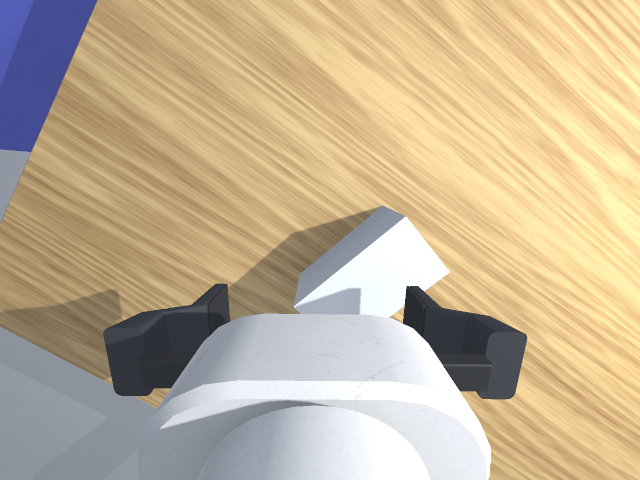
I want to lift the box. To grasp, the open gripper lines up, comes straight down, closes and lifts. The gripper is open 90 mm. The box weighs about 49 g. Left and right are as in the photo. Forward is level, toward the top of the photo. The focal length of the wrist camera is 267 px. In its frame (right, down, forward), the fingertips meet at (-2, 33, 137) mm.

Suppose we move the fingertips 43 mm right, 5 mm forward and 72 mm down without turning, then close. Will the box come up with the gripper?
No.
